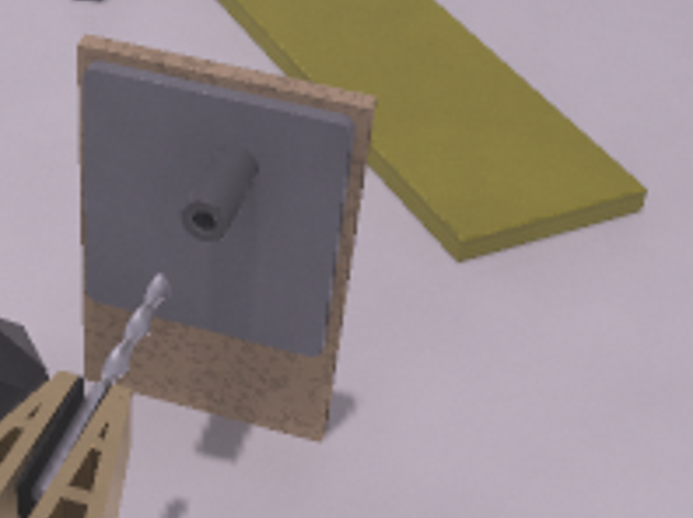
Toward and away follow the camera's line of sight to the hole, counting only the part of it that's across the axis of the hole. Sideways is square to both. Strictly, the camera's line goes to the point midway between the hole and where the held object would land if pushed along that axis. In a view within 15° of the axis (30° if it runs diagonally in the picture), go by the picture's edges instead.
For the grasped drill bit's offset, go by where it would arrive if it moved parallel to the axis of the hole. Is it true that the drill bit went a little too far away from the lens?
Yes
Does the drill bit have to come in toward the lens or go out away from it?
in
